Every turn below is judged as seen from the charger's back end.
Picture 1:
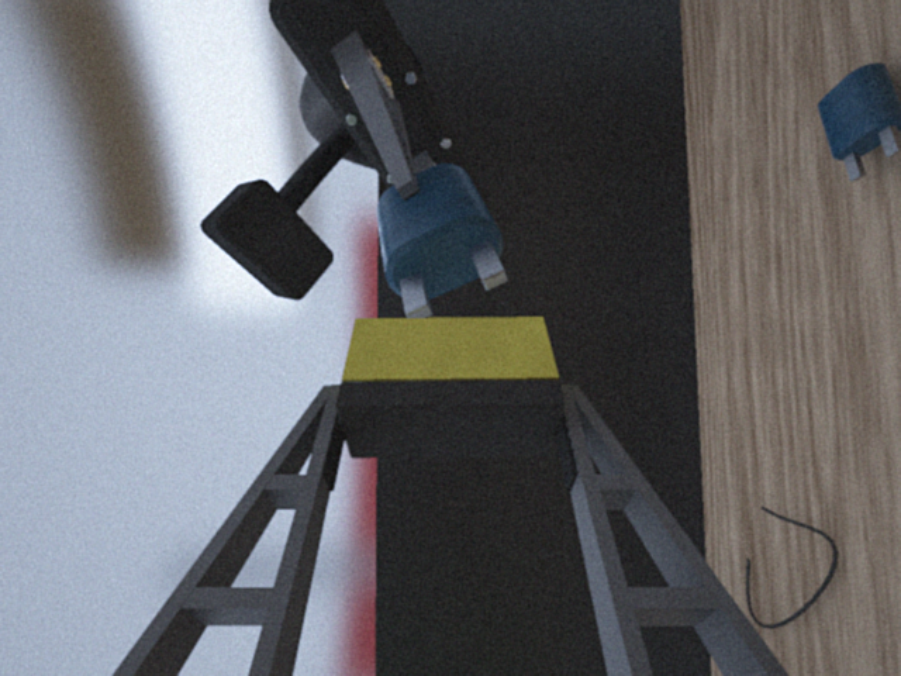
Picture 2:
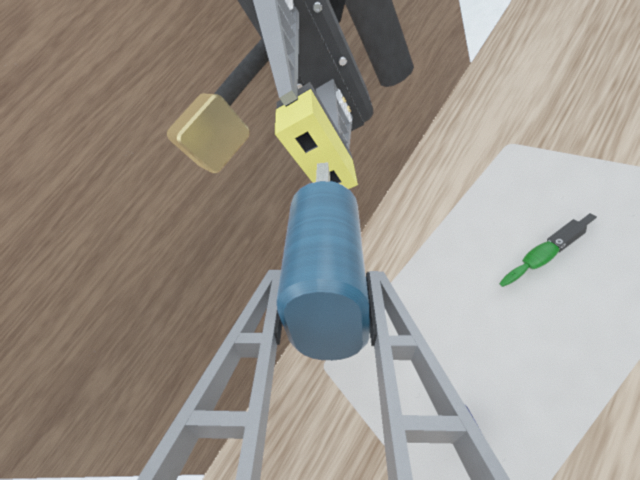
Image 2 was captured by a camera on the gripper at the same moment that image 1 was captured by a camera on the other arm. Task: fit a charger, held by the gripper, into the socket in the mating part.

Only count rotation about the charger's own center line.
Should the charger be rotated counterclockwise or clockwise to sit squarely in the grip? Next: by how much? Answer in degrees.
7 deg clockwise
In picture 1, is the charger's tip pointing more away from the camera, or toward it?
toward
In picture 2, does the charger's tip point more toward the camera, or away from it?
away
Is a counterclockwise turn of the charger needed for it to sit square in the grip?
no
